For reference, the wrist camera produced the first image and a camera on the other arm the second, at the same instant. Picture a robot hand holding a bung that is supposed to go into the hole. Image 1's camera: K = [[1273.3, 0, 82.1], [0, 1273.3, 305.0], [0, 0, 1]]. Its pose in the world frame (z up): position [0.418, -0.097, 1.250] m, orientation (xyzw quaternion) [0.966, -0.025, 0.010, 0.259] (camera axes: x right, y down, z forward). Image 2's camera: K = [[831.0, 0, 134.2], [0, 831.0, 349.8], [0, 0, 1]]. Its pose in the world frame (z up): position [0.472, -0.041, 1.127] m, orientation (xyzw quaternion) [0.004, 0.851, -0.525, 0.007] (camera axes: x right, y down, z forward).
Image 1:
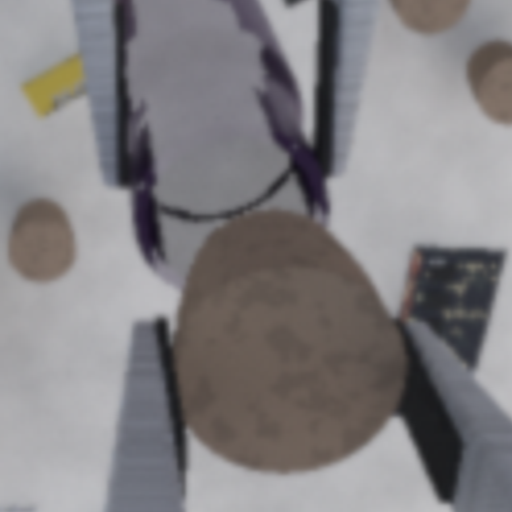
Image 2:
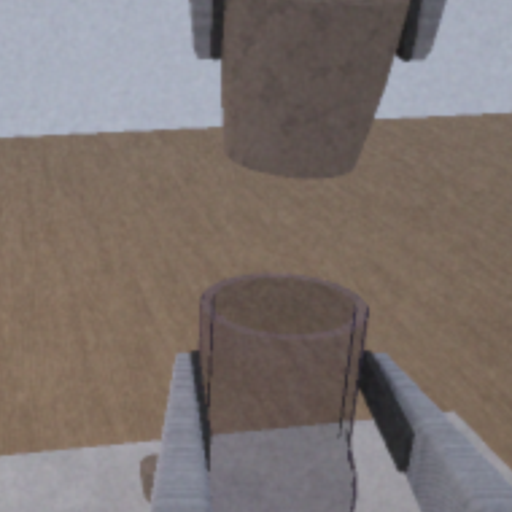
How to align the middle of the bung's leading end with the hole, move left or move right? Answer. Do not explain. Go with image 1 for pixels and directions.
left
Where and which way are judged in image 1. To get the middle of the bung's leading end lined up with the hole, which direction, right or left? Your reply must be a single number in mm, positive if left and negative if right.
3
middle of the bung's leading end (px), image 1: [269, 284]
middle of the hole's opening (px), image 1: [231, 215]
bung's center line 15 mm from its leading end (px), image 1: [278, 331]
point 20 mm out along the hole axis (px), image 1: [246, 273]
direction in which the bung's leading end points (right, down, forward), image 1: [0.05, -0.42, 0.90]
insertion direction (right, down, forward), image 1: [-0.02, -0.50, 0.87]
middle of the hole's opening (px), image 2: [283, 303]
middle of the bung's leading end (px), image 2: [288, 155]
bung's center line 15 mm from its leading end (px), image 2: [303, 67]
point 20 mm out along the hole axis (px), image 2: [292, 203]
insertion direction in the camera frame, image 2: [0.00, 0.89, 0.45]
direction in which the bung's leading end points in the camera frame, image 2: [-0.07, 0.85, 0.53]
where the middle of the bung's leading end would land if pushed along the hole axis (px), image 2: [275, 310]
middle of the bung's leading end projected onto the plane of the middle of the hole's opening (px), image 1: [243, 196]
